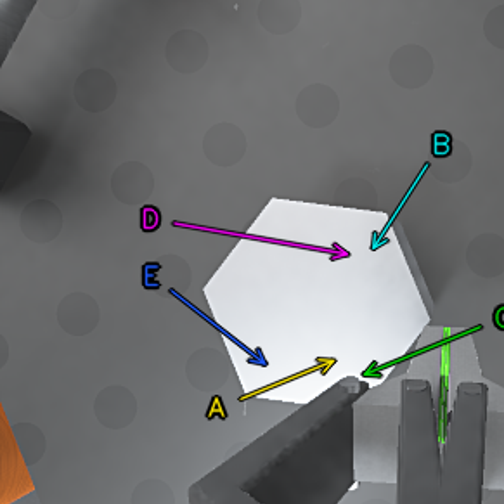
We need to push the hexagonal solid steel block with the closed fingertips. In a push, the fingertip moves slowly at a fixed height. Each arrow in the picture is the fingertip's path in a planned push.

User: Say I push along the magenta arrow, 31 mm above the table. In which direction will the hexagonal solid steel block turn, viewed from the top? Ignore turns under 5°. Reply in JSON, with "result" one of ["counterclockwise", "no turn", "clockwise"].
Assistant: {"result": "clockwise"}
